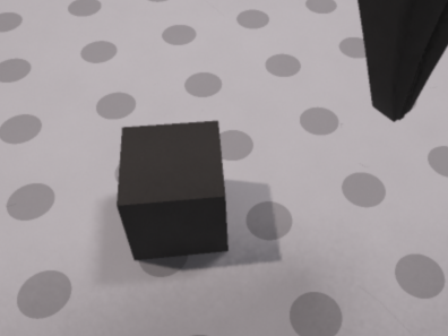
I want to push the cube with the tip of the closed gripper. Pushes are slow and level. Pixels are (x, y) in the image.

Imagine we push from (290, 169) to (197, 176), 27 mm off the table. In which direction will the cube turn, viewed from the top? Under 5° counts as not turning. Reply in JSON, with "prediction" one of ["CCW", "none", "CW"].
{"prediction": "none"}
